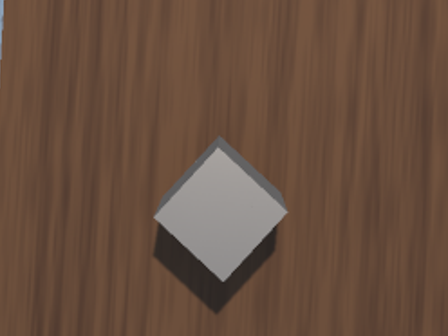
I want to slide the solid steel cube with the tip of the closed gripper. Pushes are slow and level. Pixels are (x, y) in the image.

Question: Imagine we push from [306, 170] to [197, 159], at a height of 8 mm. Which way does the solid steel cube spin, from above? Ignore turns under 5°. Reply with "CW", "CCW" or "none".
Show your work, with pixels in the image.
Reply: In the image, it goes mostly left.
The center of mass is at [221, 204]. Projected to the push's height, it's at [221, 199].
The push's line passes above the center of mass.
Pushing left, above the center of mass, turns it counterclockwise.
Answer: CCW
